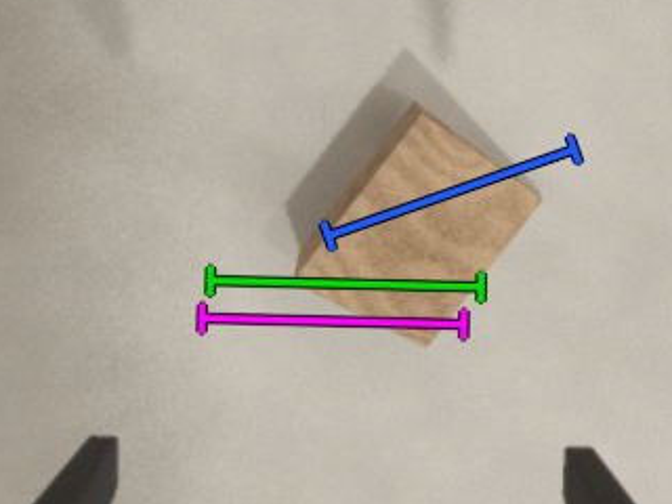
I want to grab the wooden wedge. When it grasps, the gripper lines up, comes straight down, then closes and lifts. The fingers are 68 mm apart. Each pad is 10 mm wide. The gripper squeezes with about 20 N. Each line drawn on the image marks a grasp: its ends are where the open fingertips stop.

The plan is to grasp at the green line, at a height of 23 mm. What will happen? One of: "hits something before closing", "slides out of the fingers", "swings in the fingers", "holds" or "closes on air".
slides out of the fingers
